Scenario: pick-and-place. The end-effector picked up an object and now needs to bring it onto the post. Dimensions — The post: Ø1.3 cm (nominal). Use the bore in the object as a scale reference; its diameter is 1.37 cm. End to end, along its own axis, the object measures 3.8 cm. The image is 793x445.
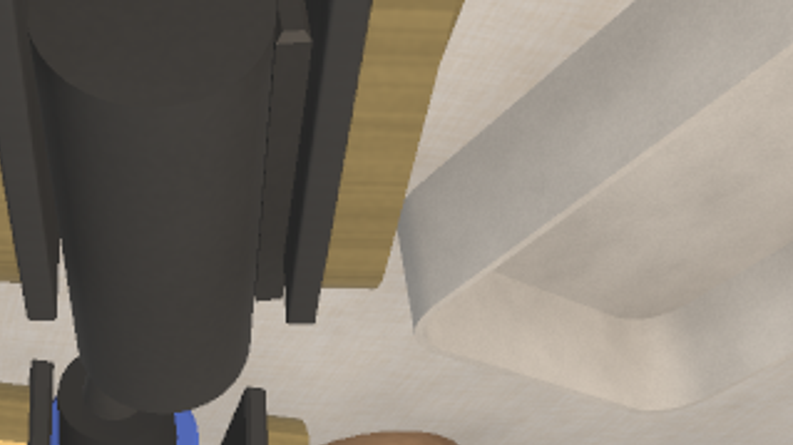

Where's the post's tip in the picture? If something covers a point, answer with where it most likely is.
(111, 360)

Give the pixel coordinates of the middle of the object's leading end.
(164, 338)

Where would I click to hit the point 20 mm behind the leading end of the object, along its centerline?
(158, 193)

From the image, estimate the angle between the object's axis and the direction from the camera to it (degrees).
34°

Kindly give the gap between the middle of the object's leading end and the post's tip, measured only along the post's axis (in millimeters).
3.4 mm

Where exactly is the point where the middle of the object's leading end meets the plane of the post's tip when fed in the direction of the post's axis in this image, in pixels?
(164, 359)

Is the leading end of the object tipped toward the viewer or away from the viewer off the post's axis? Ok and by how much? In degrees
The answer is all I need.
away, 2°

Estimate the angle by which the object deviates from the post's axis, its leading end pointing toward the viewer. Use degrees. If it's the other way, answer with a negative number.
-2
